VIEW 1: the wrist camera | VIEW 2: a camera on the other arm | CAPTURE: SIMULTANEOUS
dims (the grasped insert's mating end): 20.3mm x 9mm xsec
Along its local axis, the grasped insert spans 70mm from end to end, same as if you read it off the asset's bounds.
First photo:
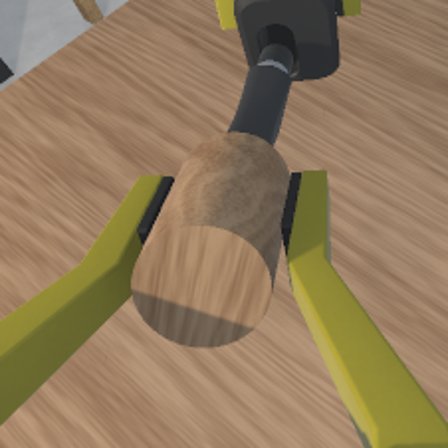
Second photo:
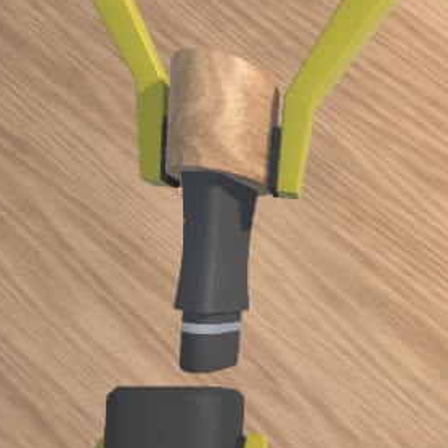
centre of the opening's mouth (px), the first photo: (279, 52)
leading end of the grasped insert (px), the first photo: (273, 73)
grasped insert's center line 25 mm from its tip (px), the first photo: (255, 127)
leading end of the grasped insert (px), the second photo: (210, 366)
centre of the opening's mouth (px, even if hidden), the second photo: (200, 388)
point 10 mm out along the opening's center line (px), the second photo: (201, 350)
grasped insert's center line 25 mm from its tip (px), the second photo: (216, 271)
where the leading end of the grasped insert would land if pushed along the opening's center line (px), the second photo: (209, 388)
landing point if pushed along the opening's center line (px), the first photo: (274, 58)
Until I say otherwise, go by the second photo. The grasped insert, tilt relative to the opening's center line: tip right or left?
left
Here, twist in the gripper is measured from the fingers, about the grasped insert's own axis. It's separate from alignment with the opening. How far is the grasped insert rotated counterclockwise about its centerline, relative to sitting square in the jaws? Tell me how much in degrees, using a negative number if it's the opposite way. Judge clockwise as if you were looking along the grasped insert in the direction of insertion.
-18
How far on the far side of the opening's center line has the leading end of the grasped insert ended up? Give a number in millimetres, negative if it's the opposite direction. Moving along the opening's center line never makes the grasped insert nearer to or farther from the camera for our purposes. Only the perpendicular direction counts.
2
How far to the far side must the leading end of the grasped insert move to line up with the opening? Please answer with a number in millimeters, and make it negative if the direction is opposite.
-2
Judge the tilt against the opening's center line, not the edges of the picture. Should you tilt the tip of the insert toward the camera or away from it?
toward
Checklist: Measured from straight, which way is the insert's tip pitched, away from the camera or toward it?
The tip is pitched 16° away from the camera.
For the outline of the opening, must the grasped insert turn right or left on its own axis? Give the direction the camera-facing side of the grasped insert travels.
right
